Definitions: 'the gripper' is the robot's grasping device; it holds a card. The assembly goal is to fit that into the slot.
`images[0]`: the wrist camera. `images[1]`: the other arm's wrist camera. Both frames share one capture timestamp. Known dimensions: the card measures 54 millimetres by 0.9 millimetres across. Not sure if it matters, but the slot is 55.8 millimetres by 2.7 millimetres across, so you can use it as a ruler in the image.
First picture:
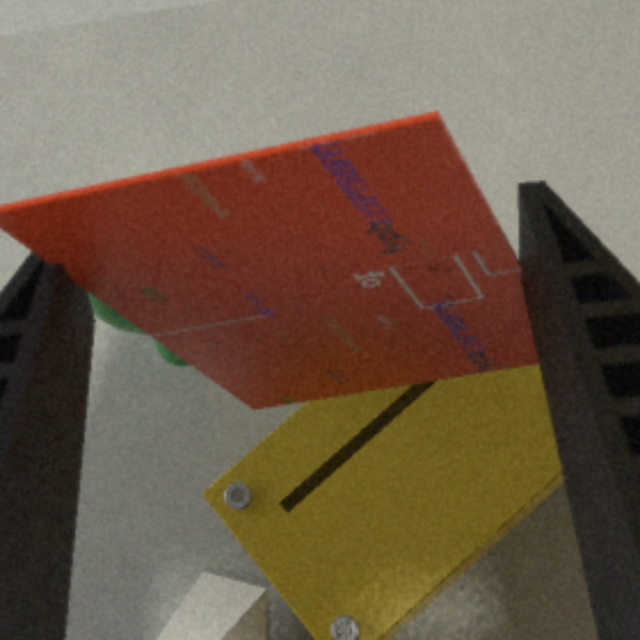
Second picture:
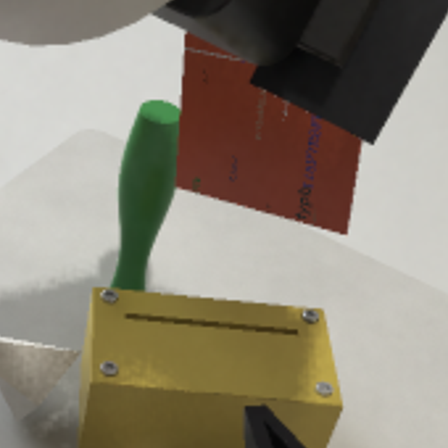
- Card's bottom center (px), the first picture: (406, 383)
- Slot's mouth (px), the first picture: (388, 414)
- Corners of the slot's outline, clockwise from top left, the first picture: (278, 503), (486, 319), (495, 329), (287, 513)
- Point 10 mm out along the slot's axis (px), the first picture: (385, 406)
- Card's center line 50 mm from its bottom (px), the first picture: (307, 278)
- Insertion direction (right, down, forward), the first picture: [0.11, 0.36, 0.93]
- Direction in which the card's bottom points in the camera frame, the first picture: [0.32, 0.44, 0.84]
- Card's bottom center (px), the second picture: (257, 210)
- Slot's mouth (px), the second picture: (212, 324)
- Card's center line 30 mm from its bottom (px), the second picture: (269, 106)
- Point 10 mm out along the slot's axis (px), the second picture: (218, 301)
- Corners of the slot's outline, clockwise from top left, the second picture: (125, 313), (297, 329), (298, 335), (125, 318)
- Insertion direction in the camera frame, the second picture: [-0.11, 0.70, 0.71]
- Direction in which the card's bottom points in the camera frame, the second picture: [-0.01, 0.84, 0.54]
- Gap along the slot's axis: 50.2 mm
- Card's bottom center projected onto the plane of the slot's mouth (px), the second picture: (222, 337)
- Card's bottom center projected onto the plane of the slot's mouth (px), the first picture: (418, 428)

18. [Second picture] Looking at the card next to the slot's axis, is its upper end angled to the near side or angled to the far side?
Far side

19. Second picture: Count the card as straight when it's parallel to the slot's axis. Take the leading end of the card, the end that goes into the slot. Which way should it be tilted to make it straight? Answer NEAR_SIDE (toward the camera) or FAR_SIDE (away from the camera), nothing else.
FAR_SIDE

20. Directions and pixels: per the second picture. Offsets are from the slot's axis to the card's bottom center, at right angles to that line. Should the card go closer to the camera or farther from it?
Farther

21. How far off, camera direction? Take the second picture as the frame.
5.1 mm too close to the camera.

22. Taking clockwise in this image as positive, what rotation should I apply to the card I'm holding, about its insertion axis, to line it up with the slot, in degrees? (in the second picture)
-35°

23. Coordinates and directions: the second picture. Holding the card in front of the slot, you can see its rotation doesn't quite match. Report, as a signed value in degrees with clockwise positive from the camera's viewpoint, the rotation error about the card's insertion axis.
+35 degrees

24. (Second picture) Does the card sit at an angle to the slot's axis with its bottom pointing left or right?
Right

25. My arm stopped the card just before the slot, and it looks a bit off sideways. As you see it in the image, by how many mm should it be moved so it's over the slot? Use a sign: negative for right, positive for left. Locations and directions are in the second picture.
+4.0 mm

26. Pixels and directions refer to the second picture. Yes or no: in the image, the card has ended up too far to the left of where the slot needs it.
No
